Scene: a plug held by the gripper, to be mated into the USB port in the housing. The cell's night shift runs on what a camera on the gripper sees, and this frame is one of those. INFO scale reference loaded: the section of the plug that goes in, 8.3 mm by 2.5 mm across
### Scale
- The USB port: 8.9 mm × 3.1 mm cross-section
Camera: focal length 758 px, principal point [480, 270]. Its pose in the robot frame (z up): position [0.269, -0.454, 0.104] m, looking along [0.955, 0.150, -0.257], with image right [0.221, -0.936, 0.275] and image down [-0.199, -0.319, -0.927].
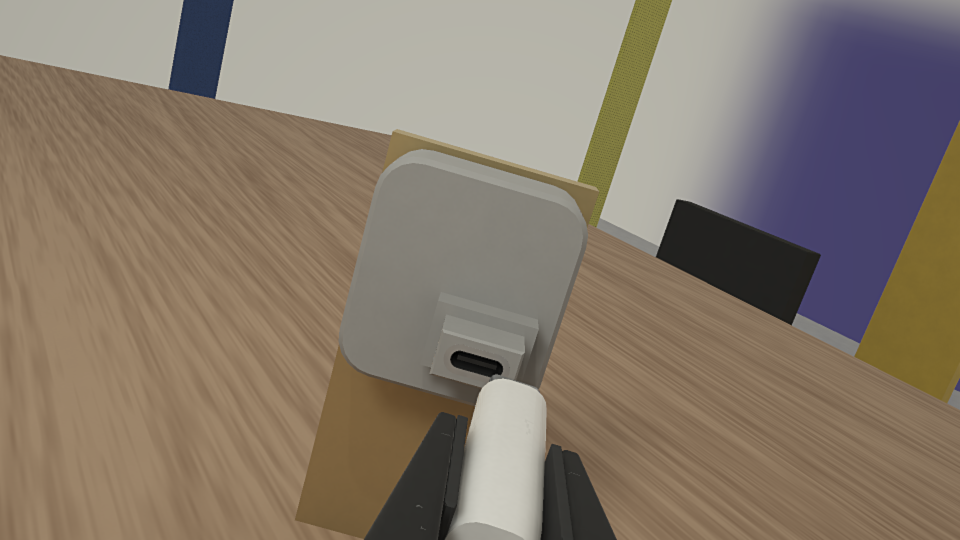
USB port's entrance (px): [476, 364]
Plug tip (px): [514, 387]
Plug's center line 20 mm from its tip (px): [505, 446]
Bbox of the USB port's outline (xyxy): [450, 350, 503, 377]
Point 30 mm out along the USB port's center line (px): [465, 453]
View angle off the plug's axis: 23°
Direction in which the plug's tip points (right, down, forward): [0.10, -0.24, 0.97]
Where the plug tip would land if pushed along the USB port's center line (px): [514, 373]
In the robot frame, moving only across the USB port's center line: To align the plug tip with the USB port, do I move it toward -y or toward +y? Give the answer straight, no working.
+y
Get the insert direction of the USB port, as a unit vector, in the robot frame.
[0.98, 0.19, 0.00]
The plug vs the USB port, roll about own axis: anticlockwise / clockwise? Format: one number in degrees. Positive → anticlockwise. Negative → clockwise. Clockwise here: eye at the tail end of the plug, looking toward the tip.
-2
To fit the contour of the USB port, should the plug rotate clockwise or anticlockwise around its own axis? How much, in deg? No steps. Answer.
2° anticlockwise
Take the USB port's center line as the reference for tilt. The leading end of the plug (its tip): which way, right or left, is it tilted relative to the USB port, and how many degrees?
Right, 4°
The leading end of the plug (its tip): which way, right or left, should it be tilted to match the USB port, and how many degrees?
Left, 4°
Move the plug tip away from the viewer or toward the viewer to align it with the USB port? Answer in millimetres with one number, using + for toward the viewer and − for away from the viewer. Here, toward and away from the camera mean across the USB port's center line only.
1.3
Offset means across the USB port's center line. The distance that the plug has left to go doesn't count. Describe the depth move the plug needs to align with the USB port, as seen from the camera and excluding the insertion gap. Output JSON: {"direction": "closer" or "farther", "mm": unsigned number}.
{"direction": "closer", "mm": 1.3}
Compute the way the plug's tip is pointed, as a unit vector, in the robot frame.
[0.99, 0.13, 0.00]
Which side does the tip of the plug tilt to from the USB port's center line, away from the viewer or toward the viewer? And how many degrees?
1° away
